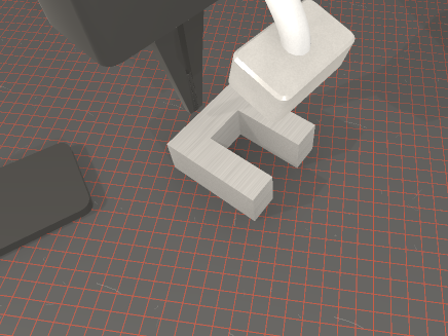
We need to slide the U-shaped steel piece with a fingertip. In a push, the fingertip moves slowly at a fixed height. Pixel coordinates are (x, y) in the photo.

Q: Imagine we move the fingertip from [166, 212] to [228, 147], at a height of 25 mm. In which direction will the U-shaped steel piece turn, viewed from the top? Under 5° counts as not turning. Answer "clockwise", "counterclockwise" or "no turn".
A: no turn
